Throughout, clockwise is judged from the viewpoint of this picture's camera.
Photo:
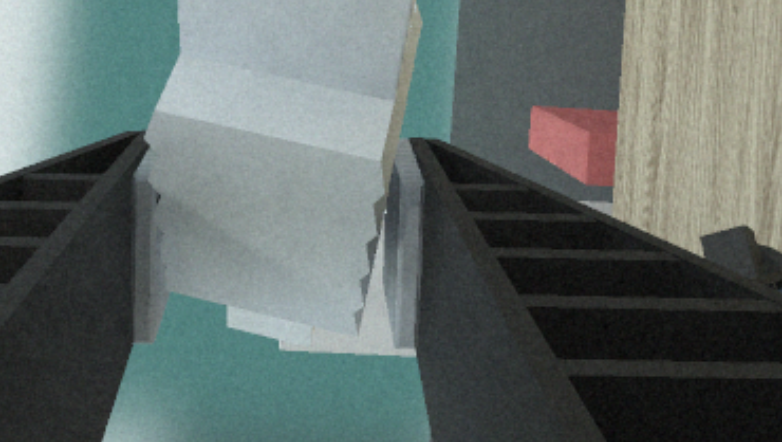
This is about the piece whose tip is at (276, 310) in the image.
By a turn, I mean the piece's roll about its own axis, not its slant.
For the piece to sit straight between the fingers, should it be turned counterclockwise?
Yes

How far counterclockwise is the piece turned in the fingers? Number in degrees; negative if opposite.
-12
